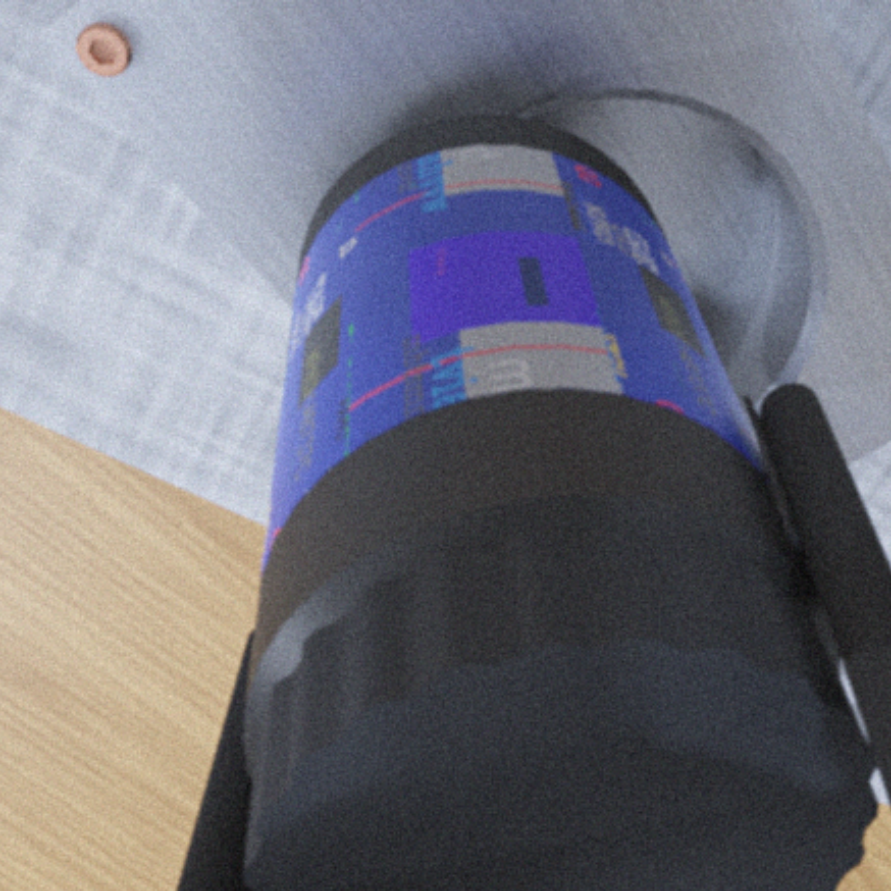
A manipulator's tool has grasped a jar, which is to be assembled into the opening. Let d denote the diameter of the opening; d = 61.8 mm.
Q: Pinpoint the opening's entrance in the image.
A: [618, 307]

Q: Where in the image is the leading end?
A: [489, 289]

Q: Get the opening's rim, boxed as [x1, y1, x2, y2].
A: [410, 104, 815, 475]

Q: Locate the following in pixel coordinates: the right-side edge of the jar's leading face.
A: [652, 255]

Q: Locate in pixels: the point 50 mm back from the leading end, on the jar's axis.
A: [522, 505]

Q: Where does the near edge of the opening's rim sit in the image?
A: [583, 107]

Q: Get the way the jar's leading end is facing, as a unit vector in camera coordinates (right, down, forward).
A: [-0.19, -0.60, 0.77]

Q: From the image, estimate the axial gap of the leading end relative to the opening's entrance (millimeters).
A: 5 mm

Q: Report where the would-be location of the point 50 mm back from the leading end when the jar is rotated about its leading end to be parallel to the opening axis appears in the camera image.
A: [511, 494]

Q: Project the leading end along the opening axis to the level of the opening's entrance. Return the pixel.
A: [487, 273]

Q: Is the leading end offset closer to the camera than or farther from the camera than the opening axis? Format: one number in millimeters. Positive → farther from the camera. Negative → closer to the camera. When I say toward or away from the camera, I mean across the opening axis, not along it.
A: -10

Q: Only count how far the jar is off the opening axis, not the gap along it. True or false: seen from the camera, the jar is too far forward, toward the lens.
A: True

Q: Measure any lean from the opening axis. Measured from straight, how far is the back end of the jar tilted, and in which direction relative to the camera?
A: 2°, away from the camera

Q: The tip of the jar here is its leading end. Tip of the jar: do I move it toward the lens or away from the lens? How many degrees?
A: Away from the lens, 2°
